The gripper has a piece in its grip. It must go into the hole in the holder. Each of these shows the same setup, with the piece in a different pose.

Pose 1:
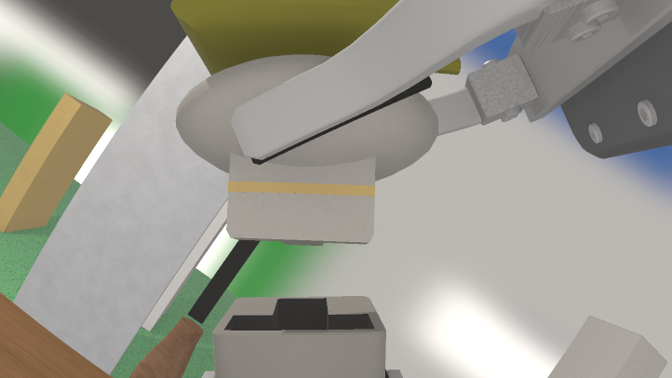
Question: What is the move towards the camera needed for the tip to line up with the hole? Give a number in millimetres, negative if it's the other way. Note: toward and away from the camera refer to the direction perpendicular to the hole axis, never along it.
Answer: -9.8
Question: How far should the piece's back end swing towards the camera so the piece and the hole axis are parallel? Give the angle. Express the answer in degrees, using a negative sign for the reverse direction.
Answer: 8
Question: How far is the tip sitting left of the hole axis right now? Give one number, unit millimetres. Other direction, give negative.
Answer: -0.6
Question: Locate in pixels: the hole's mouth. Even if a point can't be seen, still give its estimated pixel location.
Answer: (300, 312)
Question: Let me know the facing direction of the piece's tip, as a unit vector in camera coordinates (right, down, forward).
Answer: [-0.04, 1.00, -0.03]

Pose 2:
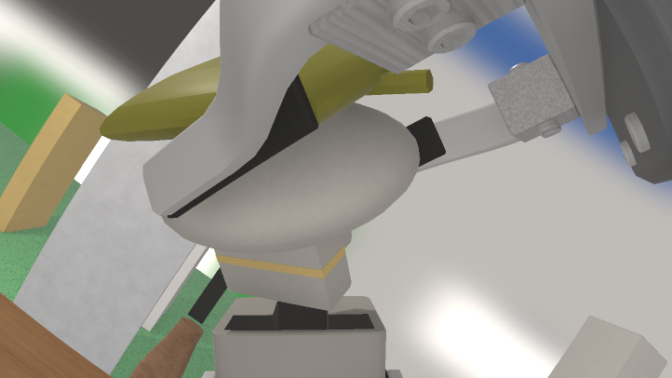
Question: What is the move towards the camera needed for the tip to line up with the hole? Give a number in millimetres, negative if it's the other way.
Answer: 0.0
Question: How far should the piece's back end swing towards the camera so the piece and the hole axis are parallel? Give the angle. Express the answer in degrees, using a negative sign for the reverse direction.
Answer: -23
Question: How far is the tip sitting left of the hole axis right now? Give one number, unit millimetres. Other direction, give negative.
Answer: -2.2
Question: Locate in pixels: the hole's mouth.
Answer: (300, 312)
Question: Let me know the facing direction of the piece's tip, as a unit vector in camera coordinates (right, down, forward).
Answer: [0.21, 0.85, 0.48]

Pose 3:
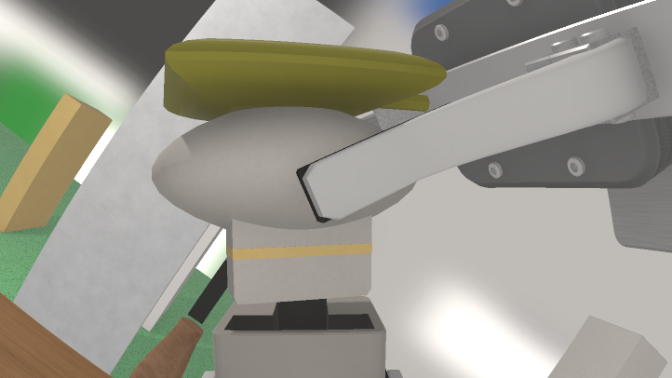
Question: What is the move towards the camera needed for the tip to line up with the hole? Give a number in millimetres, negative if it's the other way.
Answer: -7.9
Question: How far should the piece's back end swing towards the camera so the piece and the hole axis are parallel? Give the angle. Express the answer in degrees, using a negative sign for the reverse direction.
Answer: 0
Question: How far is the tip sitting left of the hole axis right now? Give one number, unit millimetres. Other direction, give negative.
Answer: 2.8
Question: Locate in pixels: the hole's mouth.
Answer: (300, 312)
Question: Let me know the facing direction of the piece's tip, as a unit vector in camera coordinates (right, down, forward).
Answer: [0.01, 0.99, 0.12]

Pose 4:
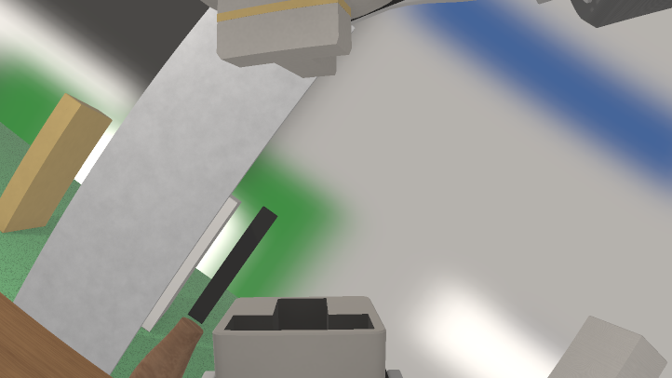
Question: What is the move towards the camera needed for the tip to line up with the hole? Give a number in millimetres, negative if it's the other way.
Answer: -2.0
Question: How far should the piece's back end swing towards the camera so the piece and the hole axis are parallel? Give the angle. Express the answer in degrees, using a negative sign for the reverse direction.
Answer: 0
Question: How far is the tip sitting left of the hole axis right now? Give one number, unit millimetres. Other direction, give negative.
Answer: -0.5
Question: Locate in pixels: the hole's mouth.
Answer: (300, 312)
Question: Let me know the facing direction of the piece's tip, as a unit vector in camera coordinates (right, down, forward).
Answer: [0.01, 0.99, 0.11]

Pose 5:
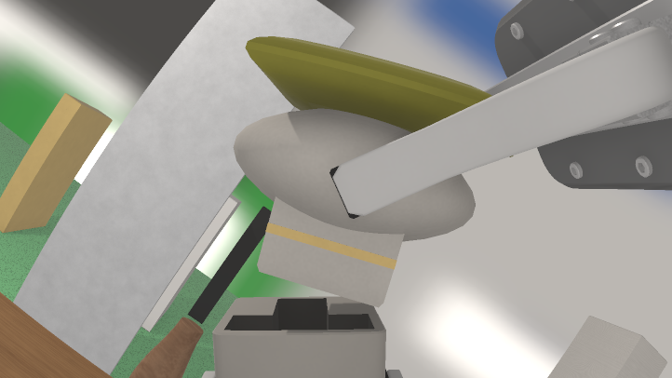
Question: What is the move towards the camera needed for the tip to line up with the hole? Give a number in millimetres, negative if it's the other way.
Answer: 0.1
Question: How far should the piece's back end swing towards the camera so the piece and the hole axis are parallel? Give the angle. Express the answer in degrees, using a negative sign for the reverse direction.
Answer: -1
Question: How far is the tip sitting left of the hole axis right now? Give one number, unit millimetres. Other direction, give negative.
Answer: -5.7
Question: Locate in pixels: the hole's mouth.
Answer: (300, 312)
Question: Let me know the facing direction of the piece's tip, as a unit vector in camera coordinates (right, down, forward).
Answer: [-0.27, 0.95, 0.12]

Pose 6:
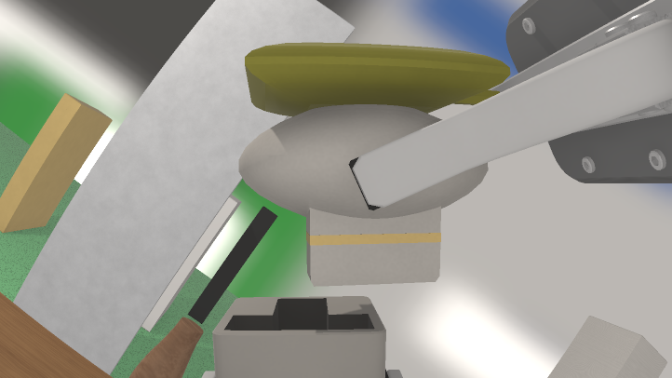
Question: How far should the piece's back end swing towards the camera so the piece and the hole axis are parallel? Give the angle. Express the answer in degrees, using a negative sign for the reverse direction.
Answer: -1
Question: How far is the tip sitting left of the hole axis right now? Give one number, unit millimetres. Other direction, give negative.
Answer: -15.2
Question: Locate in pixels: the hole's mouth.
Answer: (300, 312)
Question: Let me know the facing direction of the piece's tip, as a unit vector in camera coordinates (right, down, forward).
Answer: [0.01, 0.99, 0.14]

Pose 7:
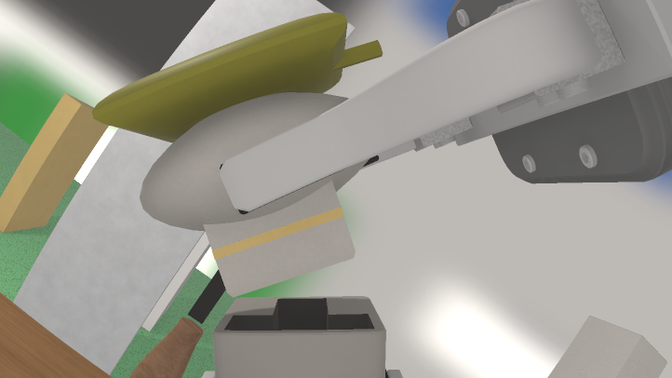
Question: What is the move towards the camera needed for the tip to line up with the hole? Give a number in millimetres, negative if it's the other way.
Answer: -2.2
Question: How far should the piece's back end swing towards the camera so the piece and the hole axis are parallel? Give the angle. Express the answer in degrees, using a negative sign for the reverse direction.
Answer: 1
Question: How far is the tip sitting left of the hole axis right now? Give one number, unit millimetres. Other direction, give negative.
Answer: 0.7
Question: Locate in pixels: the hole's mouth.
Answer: (300, 312)
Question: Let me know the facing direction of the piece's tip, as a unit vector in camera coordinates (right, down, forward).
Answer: [0.32, 0.94, 0.10]

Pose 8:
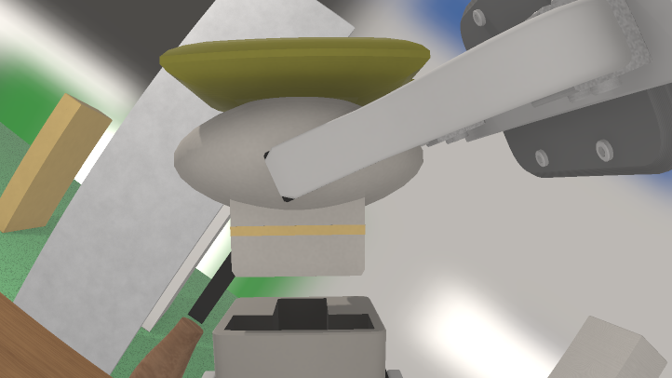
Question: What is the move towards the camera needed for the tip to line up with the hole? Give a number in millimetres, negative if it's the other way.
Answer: 0.0
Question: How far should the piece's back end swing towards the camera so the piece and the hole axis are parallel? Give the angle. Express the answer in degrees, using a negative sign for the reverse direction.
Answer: 0
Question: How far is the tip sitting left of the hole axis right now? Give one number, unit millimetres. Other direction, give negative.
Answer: 0.0
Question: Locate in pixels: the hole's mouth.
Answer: (300, 312)
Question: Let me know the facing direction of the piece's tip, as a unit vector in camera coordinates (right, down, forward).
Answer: [0.01, 0.99, 0.11]
